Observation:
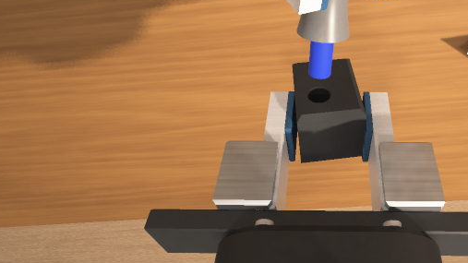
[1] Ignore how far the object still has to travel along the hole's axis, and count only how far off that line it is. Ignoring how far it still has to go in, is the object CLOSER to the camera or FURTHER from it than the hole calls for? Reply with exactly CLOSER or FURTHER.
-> CLOSER
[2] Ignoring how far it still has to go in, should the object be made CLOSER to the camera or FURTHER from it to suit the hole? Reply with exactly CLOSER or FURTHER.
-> FURTHER
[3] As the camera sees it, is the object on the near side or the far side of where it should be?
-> the near side
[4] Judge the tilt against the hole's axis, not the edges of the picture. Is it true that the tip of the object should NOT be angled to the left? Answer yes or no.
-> yes
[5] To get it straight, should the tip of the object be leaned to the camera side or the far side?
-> Lean it 11° to the far side.
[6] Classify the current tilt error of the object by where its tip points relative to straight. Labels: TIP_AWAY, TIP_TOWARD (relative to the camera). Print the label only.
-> TIP_TOWARD
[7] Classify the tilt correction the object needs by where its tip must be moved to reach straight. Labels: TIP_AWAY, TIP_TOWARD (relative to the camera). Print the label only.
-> TIP_AWAY
